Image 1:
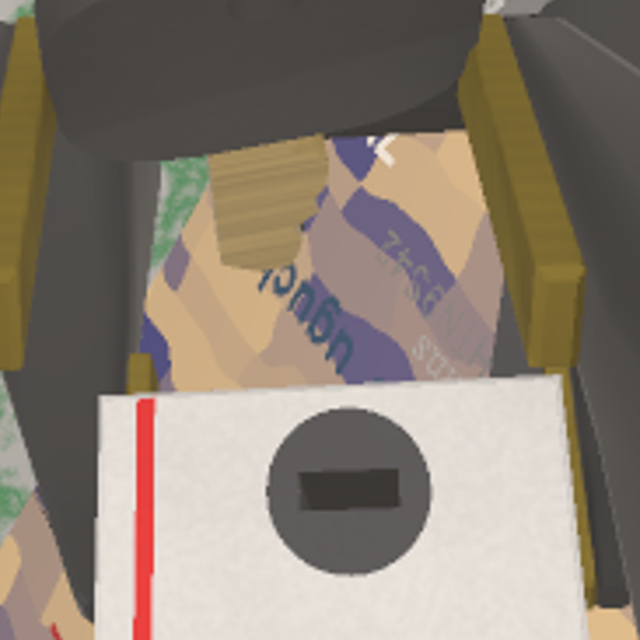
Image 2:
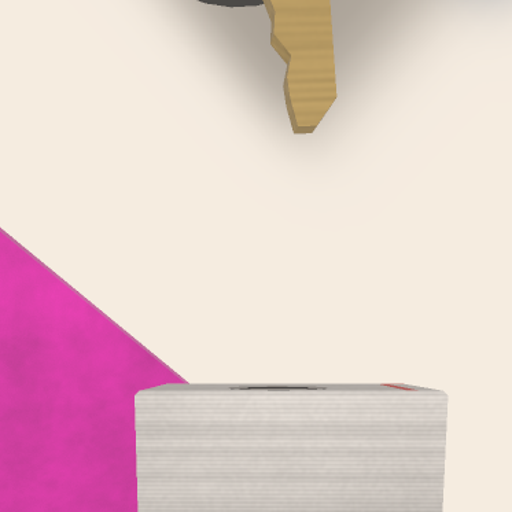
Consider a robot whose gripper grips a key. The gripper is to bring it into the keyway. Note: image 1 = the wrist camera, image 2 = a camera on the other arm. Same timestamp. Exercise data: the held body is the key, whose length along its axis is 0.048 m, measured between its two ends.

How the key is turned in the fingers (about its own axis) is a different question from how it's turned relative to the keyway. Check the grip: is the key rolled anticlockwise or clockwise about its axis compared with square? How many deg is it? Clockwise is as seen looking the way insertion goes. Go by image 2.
10 degrees anticlockwise
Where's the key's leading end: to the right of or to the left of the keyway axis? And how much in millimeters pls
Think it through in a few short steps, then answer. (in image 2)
Tip at [305, 129], keyway at [277, 388]
Gap along the axis ≈ 30.0 mm
Pushed straight in, it lands at [302, 390]
Its miss has a component of 24.2 px to the right
Scale that way ≈ 7.75 px/mm
Offset = 24.2 / 7.75 = 3.1 mm
So: 3.1 mm right
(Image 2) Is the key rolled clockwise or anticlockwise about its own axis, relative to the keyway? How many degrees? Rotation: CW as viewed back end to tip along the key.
10 degrees anticlockwise
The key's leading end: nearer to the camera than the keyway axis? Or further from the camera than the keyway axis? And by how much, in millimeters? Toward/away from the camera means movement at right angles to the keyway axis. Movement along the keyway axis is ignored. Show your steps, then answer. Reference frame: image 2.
Image 2: tip at [305, 129], keyway at [277, 388]
Image 1: tip at [272, 253], keyway at [348, 489]
Let g be the gap along the axis, d the offset away from image 2's camera, and s the offset to the right in image 2
s ≈ 3.1 mm
In image 2 it looks 29.6 mm out along the axis: 1.0 g + 0.04 d = 29.6
In image 1 it looks 16.6 mm out along the axis: 0.26 g - 0.93 d + 0.25 s = 16.6
Solving: g = 29.9 mm, d = -8.6 mm
So: 8.6 mm nearer
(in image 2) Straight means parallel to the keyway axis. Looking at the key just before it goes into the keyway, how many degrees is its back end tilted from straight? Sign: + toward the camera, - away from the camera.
-2°
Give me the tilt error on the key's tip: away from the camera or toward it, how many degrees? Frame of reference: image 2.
Toward the camera, 2°
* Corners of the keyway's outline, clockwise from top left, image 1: [297, 472], [397, 468], [400, 507], [298, 511]
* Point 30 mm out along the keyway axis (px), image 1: [316, 373]
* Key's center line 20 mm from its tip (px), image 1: [267, 145]
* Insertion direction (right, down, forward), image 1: [0.14, 0.54, 0.83]
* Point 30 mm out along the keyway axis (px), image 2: [279, 150]
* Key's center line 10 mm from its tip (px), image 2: [298, 37]
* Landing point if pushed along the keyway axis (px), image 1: [310, 384]
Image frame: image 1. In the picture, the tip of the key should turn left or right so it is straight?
right
